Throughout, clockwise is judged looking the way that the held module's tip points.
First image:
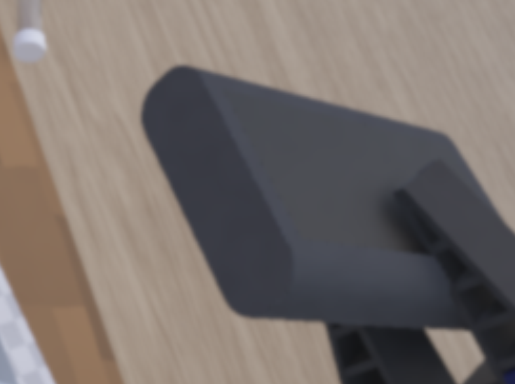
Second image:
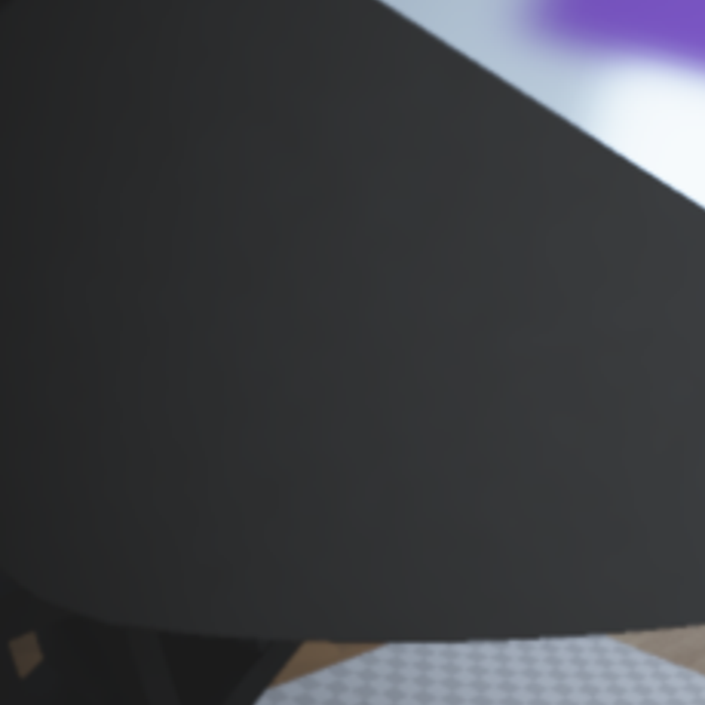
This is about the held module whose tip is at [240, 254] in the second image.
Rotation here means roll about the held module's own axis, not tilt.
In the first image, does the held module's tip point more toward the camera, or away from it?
toward
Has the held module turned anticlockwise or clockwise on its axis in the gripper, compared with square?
clockwise
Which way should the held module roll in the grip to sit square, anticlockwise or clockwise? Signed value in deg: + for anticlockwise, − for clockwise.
17.1
